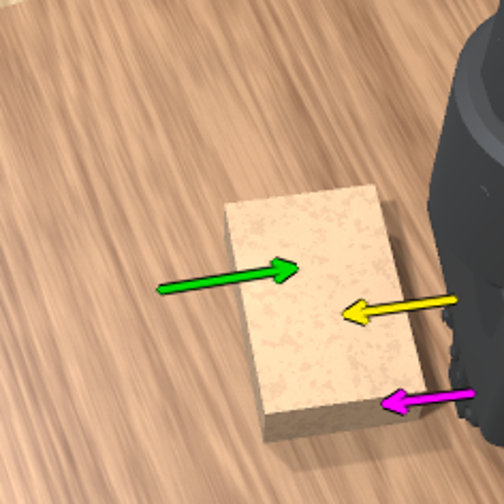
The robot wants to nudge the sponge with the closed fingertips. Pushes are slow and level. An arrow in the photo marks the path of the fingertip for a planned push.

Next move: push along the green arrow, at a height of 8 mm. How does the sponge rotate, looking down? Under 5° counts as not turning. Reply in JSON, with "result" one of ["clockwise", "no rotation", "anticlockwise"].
{"result": "clockwise"}

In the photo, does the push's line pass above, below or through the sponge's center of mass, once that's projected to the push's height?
Above it

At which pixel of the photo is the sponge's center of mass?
(320, 311)

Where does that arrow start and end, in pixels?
From (161, 289) to (293, 268)
